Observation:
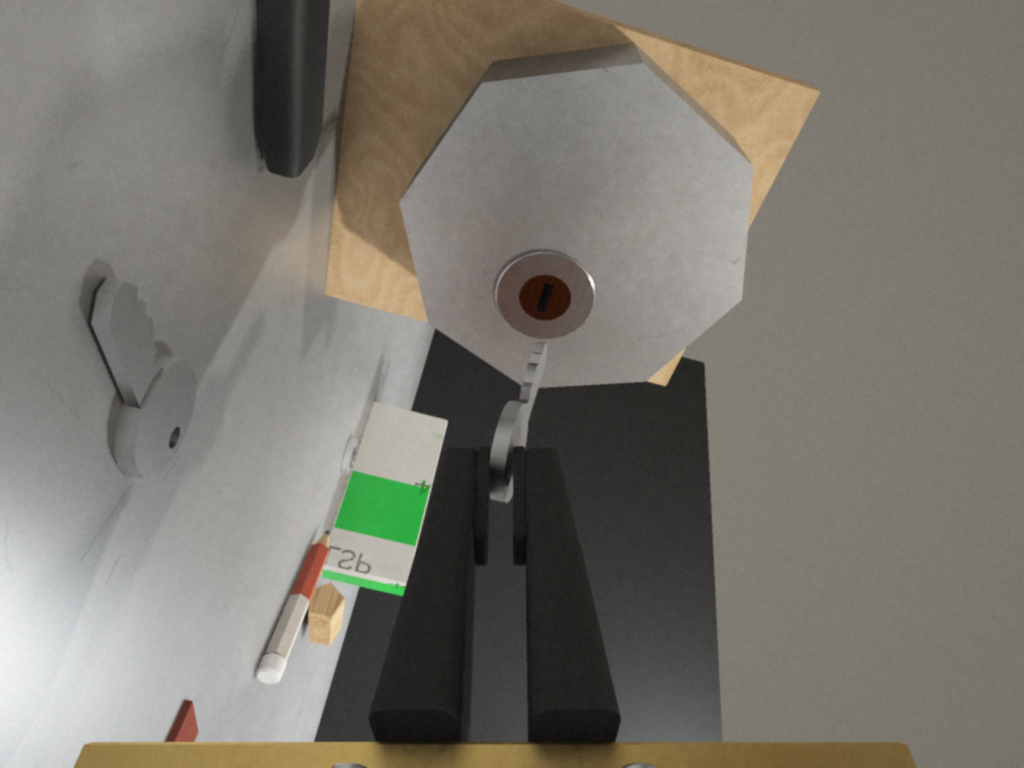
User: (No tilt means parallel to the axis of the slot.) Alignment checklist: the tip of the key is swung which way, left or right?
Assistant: right

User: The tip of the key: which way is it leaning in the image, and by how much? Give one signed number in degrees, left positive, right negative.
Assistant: -10.0°

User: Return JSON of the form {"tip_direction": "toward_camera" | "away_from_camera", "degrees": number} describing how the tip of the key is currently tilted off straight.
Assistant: {"tip_direction": "toward_camera", "degrees": 12.0}

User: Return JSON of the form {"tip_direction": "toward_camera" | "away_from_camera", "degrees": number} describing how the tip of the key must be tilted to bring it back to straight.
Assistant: {"tip_direction": "away_from_camera", "degrees": 12.0}

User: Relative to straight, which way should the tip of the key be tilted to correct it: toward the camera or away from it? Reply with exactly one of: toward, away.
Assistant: away

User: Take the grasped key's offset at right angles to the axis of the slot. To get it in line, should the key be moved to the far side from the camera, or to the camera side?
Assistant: To the far side from the camera, 5 mm.

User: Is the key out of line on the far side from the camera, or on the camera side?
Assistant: On the camera side, 5 mm.

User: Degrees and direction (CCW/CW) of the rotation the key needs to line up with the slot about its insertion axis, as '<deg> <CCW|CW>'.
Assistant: 15.3 CW

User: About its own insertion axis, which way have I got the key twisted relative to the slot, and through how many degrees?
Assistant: Counterclockwise, through 15.3 degrees.

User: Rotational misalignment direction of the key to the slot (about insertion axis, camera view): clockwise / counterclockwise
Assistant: counterclockwise
